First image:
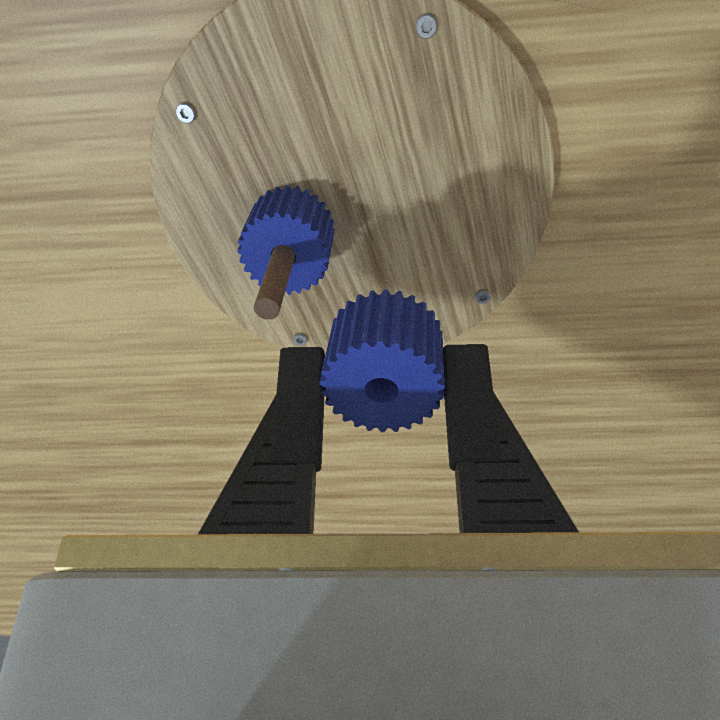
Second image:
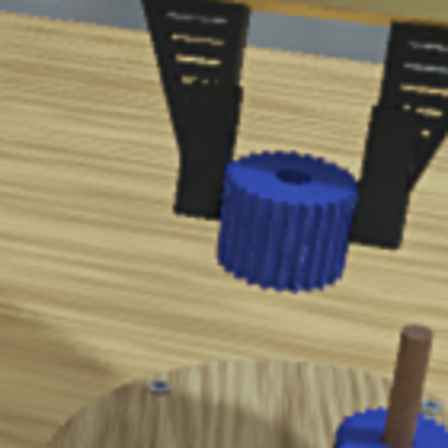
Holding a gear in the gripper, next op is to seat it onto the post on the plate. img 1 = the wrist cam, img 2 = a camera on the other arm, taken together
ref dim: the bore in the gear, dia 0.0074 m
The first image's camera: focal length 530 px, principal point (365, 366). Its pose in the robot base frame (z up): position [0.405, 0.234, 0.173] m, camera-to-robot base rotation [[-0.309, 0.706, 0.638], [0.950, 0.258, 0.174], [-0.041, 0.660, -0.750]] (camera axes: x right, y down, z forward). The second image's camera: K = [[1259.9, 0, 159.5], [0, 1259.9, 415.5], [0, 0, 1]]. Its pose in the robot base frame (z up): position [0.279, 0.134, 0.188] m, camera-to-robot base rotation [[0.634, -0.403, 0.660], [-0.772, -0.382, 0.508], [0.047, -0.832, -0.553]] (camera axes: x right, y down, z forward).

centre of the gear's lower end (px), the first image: (386, 336)
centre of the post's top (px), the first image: (266, 309)
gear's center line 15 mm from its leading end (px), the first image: (382, 378)
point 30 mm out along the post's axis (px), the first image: (240, 391)
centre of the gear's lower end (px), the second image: (279, 261)
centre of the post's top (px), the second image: (417, 332)
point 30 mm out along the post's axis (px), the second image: (443, 194)
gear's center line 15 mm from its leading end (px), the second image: (290, 195)
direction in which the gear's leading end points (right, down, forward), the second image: [-0.09, 0.82, 0.57]
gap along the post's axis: 8.4 mm
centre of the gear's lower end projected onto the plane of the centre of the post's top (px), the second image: (275, 297)
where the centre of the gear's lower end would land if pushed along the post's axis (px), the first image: (386, 316)

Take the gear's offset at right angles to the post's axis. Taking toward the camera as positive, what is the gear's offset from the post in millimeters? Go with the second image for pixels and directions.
-6.7 mm

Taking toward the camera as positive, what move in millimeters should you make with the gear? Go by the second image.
6.7 mm

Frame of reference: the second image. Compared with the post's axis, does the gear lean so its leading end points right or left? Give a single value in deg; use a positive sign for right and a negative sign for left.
-2.5

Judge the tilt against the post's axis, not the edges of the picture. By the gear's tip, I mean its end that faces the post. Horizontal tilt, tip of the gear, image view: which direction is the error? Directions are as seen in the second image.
Left

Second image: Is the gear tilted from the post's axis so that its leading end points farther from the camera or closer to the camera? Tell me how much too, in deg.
farther, 0.5 degrees
